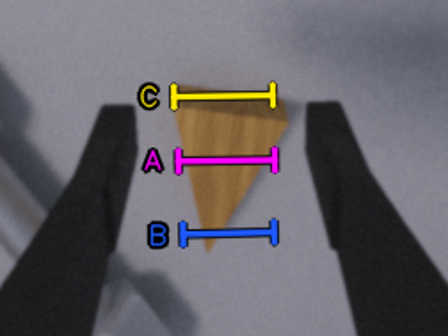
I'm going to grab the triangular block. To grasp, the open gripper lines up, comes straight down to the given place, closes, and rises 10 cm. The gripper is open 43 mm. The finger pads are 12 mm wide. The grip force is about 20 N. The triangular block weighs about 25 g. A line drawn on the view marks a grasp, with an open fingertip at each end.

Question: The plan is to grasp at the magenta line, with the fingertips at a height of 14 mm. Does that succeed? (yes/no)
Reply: yes
